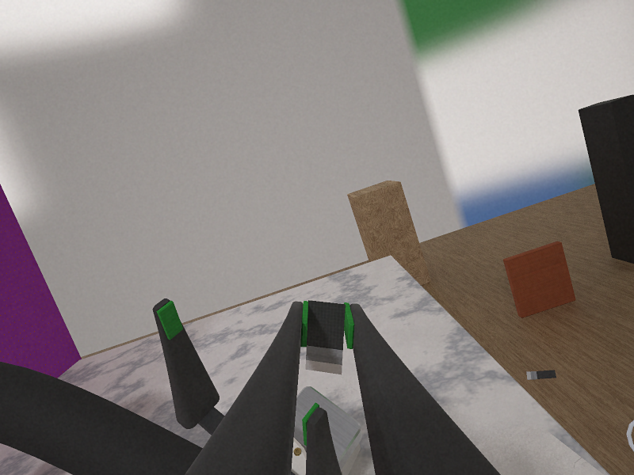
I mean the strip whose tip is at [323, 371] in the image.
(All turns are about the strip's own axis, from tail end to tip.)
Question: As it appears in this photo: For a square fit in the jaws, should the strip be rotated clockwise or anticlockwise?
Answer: anticlockwise
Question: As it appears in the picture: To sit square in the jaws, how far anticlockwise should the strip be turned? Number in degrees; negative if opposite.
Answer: 13
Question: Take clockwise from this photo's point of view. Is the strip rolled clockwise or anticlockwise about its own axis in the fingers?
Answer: clockwise
